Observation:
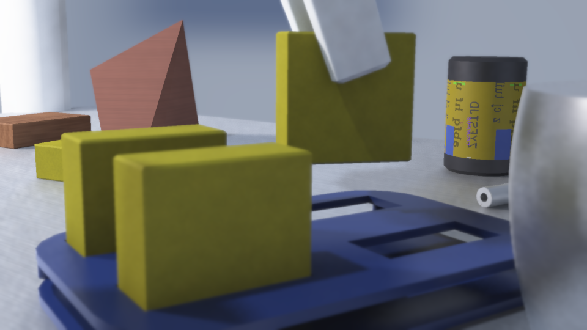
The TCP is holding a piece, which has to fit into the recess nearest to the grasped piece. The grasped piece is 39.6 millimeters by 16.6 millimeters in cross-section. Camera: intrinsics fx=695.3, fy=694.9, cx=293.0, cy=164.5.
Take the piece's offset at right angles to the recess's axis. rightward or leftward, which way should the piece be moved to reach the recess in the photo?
leftward
